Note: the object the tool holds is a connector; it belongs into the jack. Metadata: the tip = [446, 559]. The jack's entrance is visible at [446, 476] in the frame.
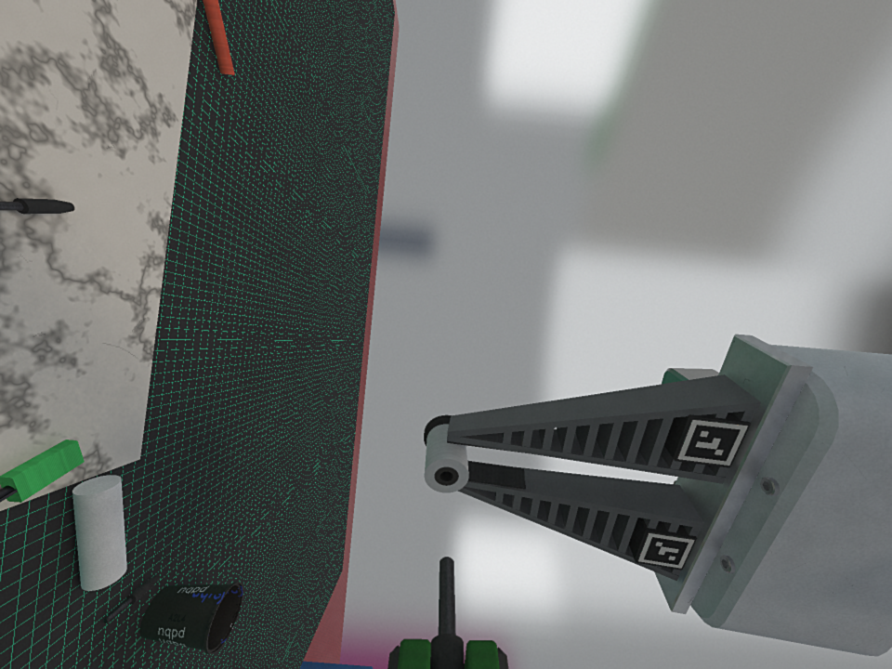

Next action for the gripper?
It's lined up and straight, so slide it straight in.
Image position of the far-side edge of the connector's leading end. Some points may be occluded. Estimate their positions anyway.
[446, 563]
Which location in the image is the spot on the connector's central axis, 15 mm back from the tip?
[447, 626]
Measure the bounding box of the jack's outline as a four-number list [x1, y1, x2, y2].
[440, 471, 453, 481]
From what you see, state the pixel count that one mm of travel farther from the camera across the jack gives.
2.2
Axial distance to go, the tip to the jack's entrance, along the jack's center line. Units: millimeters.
29 mm
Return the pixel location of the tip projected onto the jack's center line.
[446, 559]
